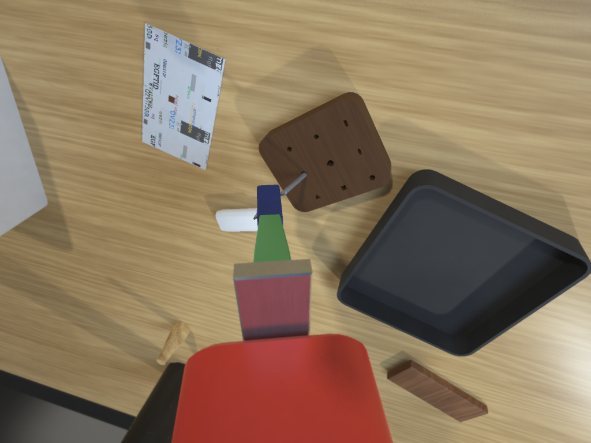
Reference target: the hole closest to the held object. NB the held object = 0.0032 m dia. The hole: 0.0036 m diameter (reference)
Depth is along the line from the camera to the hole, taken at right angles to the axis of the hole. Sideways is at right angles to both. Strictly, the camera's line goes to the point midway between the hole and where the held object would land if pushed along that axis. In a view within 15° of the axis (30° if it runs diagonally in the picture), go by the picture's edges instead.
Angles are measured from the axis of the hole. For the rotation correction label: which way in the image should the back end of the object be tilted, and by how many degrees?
Right, 15°
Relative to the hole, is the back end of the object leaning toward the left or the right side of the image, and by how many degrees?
Toward the left side, 15 degrees
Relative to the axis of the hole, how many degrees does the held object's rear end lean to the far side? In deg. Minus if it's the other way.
+13
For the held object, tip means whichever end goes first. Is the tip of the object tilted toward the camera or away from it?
toward
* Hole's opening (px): (303, 173)
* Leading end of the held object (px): (304, 174)
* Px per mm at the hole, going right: 1.5
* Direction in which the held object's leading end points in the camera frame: [0.56, -0.57, 0.60]
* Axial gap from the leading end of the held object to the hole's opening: 0.0006 m
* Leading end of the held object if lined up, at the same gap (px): (303, 174)
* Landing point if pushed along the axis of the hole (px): (305, 173)
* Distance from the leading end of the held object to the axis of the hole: 0.0009 m
